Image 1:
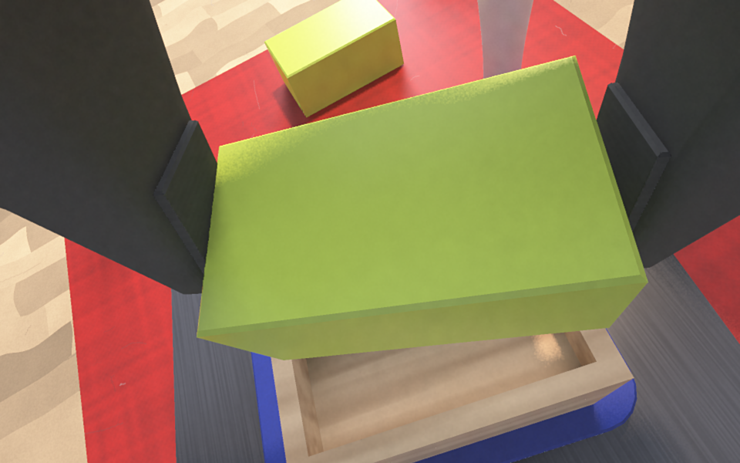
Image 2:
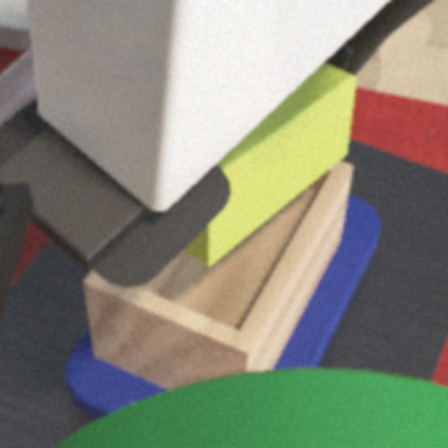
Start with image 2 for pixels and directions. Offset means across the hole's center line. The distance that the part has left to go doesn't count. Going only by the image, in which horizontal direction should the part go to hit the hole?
Leftward

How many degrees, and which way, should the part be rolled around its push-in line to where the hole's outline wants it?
14° counterclockwise.

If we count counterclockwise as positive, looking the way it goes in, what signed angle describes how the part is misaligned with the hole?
-14°

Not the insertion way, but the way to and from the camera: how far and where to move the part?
6 mm farther from the camera

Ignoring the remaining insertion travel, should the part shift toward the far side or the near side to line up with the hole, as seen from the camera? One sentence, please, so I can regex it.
It should shift toward the far side.

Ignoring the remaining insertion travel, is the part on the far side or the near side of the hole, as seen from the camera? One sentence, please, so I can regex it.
It is on the near side.

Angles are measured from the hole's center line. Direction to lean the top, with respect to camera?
Toward the camera.
